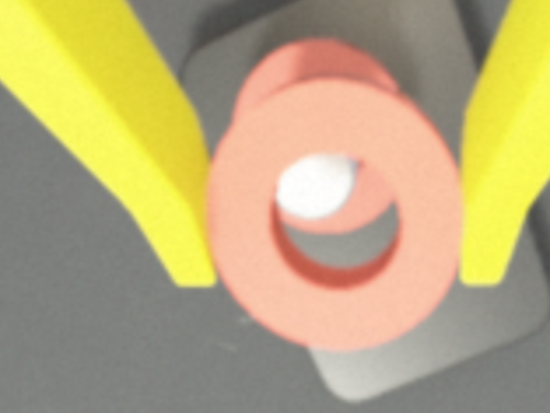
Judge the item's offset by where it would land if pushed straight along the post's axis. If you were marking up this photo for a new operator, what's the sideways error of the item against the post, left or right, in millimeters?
Right, 7 mm
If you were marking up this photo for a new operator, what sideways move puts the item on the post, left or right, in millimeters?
Left, 7 mm
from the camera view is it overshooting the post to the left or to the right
to the right
